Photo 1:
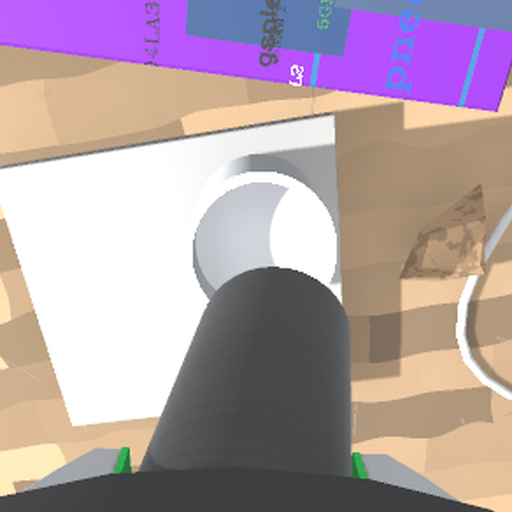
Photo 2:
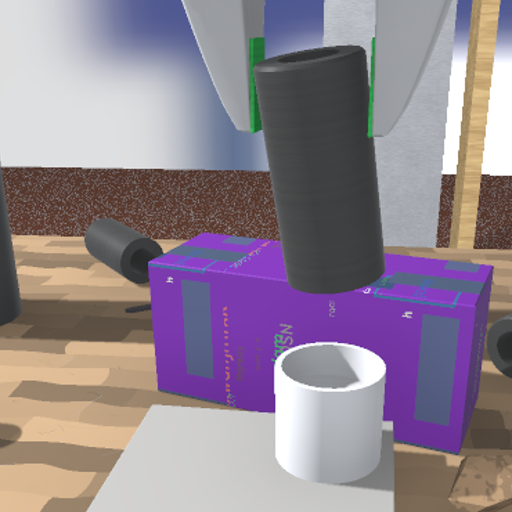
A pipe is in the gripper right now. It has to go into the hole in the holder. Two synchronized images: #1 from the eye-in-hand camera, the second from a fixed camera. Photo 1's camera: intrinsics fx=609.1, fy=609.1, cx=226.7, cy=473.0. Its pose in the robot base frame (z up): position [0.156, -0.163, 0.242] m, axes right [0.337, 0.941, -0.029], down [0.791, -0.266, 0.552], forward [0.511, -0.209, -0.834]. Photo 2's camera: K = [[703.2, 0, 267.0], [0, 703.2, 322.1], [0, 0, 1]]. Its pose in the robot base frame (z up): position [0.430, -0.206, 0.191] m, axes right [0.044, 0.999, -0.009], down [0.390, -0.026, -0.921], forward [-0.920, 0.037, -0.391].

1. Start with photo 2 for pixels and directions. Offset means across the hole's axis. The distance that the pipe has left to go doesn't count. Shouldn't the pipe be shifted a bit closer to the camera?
No

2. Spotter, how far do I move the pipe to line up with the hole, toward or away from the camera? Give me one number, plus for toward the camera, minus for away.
-8.8 mm

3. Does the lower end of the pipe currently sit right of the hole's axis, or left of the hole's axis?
right

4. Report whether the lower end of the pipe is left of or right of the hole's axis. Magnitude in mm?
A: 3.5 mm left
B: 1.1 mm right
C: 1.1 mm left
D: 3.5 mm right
B

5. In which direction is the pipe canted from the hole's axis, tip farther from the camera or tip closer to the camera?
farther

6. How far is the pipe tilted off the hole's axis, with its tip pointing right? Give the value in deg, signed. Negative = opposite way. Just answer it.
8.1

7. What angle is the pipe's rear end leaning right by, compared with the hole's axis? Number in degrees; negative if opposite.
-8.1
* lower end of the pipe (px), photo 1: (273, 340)
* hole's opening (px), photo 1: (259, 256)
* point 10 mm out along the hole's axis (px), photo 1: (260, 266)
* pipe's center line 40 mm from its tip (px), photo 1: (252, 450)
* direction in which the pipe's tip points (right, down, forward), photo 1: [0.15, -0.64, 0.76]
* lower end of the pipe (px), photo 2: (335, 272)
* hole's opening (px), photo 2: (330, 365)
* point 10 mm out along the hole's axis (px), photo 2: (330, 340)
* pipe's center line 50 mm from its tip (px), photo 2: (317, 123)
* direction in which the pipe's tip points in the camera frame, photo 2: [0.16, 0.88, 0.45]
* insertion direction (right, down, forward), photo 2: [0.01, 0.92, 0.39]
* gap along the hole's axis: 39.5 mm
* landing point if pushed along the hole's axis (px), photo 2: (332, 376)
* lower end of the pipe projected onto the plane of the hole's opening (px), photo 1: (268, 287)

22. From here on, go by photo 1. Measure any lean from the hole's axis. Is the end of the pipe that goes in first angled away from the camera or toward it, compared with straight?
toward
